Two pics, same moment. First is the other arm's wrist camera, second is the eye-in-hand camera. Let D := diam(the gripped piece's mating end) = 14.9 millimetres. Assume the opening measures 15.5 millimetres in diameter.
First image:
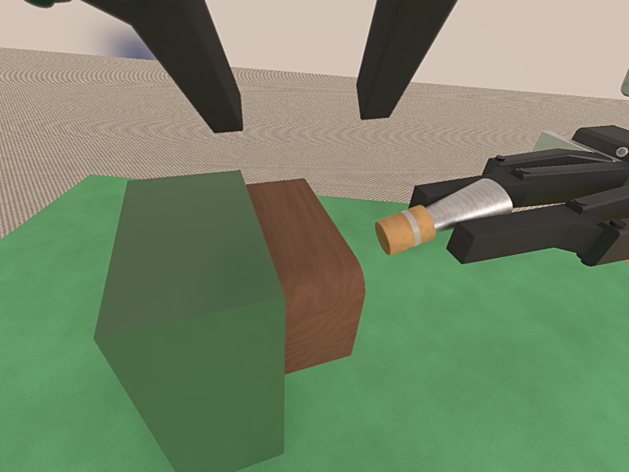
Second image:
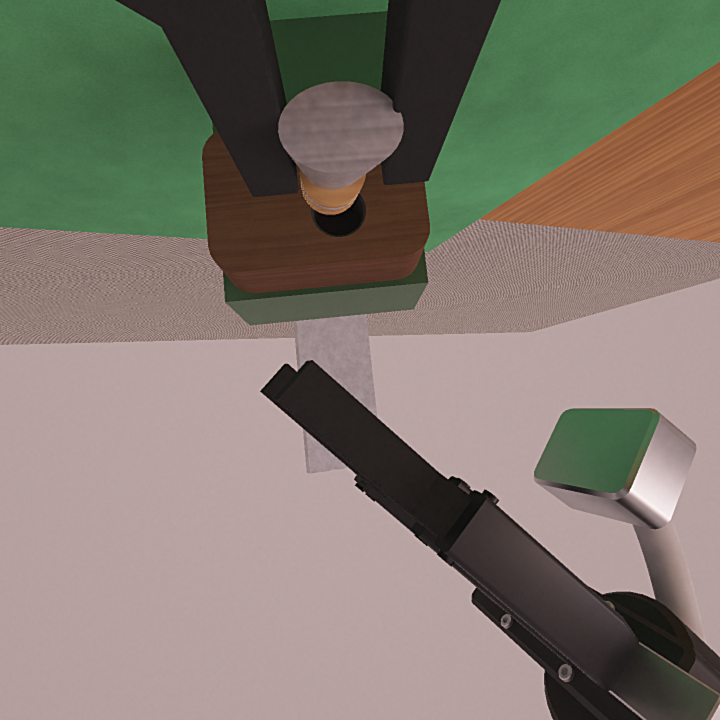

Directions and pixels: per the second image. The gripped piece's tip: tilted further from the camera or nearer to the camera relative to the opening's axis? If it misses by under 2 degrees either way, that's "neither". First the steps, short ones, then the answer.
If it were straight, the gripped piece would be seen about 27° from end-on
It's seen about 11° from end-on
Its rear end leans 27 - 11 = 16° nearer to the camera, so its tip points further from the camera
So: further
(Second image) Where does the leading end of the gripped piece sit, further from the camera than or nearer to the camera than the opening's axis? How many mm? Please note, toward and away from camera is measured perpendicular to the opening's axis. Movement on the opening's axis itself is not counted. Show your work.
The second image: tip at [329, 185], opening at [338, 210]
The first image: tip at [382, 238], opening at [329, 257]
Let g be the gap along the axis, d the offset away from the second image's camera, and s the offset to the right in the second image
s ≈ -1.9 mm
In the second image it looks 6.3 mm out along the axis: 0.41 g + 0.91 d + 0.01 s = 6.3
In the first image it looks 22.1 mm out along the axis: 0.95 g - 0.22 d + 0.24 s = 22.1
Solving: g = 23.0 mm, d = -3.4 mm
So: nearer, 3.4 mm
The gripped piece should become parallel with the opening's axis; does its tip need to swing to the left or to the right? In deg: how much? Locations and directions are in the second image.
right, 3 degrees
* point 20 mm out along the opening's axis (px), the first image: [376, 249]
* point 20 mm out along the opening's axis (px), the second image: [336, 178]
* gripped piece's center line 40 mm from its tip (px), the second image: [338, 144]
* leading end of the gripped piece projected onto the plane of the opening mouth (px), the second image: [333, 221]
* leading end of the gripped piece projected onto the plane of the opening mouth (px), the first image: [328, 248]
